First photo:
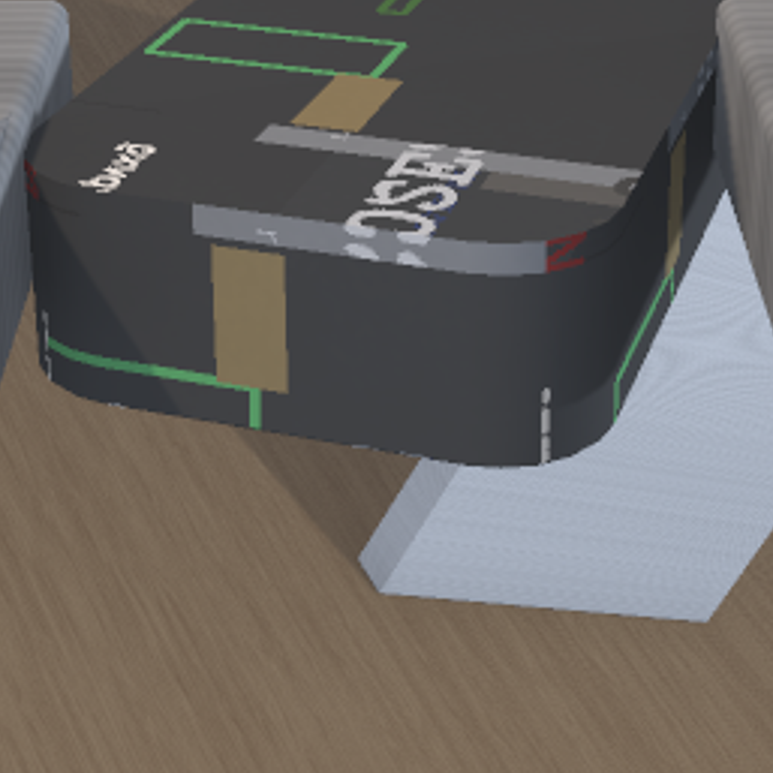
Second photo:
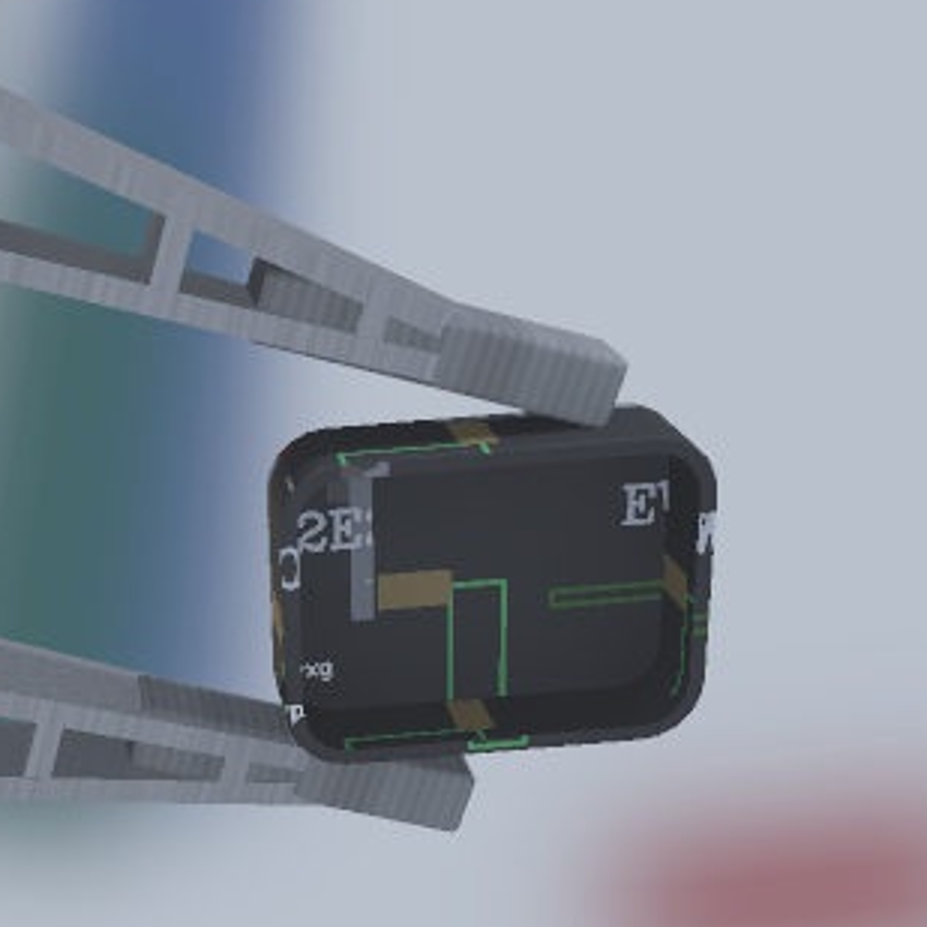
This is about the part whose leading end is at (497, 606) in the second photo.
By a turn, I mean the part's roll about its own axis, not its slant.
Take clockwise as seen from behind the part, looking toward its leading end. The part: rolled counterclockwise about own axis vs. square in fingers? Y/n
no
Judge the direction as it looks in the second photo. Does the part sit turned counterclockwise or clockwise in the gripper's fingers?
counterclockwise
